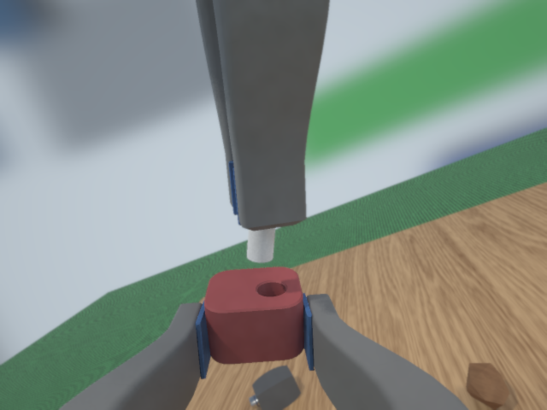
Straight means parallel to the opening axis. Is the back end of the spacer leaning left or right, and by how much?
Right, 7°

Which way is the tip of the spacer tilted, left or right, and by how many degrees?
Left, 7 degrees

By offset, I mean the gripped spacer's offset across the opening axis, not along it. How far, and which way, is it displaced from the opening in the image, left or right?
3 mm left
